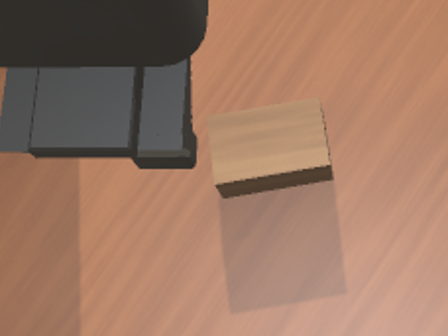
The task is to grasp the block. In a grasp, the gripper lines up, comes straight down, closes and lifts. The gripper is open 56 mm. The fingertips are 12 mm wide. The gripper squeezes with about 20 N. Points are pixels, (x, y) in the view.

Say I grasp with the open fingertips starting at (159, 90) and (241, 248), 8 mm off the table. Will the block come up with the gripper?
No
